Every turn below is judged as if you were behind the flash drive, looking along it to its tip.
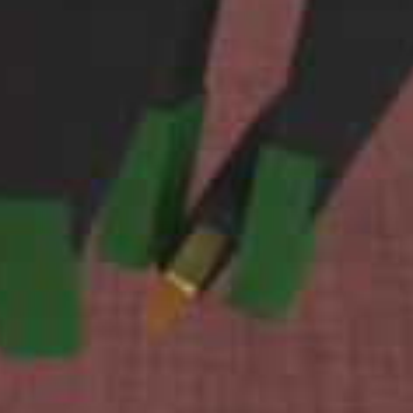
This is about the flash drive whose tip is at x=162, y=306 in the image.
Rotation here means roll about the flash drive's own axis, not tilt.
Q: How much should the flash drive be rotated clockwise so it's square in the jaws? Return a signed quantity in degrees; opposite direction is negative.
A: +21.0
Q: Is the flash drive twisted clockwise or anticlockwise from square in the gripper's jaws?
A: anticlockwise
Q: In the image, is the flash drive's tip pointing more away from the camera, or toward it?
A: toward
